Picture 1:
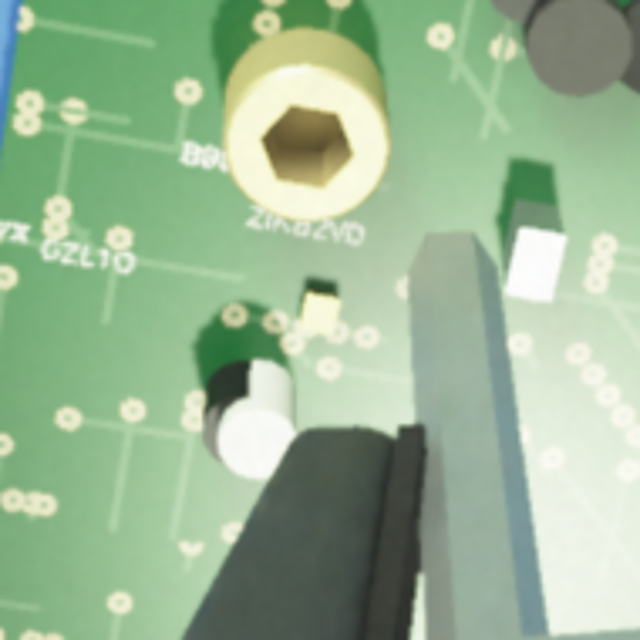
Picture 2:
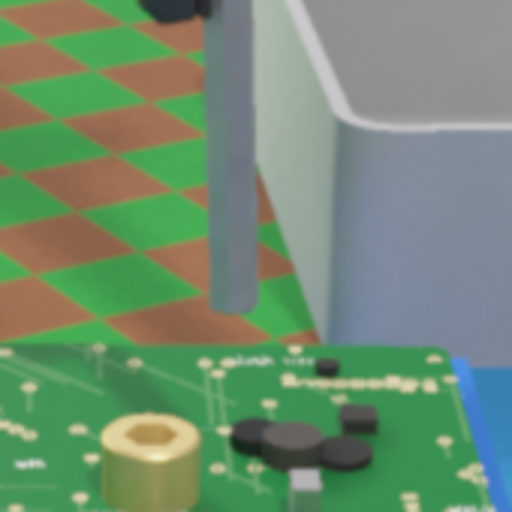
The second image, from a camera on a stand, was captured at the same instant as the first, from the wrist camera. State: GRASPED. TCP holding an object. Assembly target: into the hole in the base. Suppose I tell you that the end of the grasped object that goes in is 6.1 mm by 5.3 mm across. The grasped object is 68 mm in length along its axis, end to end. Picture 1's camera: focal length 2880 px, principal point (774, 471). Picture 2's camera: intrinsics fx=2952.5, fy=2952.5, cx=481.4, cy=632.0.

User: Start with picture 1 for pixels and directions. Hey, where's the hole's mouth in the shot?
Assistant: (307, 146)
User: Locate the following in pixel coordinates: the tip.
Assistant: (452, 267)
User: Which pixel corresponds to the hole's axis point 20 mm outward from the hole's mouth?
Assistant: (308, 259)
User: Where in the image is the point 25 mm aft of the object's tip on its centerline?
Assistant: (464, 398)
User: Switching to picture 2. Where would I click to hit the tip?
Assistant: (234, 308)
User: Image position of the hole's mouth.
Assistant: (151, 434)
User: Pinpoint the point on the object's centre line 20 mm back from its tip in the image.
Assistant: (231, 146)
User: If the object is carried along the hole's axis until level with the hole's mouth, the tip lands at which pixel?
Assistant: (231, 435)
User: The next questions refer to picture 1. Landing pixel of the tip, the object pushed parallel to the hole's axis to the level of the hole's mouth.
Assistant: (440, 172)
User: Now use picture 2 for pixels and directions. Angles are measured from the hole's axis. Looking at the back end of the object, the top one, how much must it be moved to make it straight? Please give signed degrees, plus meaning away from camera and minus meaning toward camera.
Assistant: -5°
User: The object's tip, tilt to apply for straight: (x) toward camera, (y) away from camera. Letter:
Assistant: y
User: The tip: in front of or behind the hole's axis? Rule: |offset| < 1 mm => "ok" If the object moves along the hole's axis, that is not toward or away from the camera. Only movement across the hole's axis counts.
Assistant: ok
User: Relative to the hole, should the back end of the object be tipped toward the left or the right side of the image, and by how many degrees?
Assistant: Toward the right side, 2 degrees
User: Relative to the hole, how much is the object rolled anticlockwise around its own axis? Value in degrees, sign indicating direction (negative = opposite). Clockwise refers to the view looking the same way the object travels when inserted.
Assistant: 15
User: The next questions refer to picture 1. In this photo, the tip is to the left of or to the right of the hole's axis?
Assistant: Right
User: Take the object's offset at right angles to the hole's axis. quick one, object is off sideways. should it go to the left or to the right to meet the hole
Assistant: to the left
